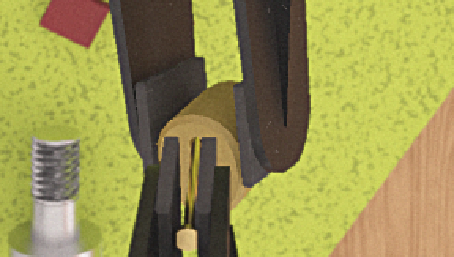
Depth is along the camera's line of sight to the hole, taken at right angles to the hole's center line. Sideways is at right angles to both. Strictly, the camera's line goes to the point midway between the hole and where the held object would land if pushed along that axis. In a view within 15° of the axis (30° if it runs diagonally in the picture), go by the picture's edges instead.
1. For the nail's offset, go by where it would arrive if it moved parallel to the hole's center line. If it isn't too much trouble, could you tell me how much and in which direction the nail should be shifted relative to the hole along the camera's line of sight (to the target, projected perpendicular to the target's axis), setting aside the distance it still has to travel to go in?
6 mm away from the camera

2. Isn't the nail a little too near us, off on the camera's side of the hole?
Yes

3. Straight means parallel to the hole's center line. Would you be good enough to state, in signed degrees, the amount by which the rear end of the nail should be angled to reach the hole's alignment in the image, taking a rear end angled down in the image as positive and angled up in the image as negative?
-22°

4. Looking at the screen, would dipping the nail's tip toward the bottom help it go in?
Yes

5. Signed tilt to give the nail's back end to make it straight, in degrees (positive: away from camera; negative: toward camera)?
+10°

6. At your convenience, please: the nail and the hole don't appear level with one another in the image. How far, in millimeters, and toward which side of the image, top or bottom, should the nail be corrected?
Toward the bottom, 1 mm
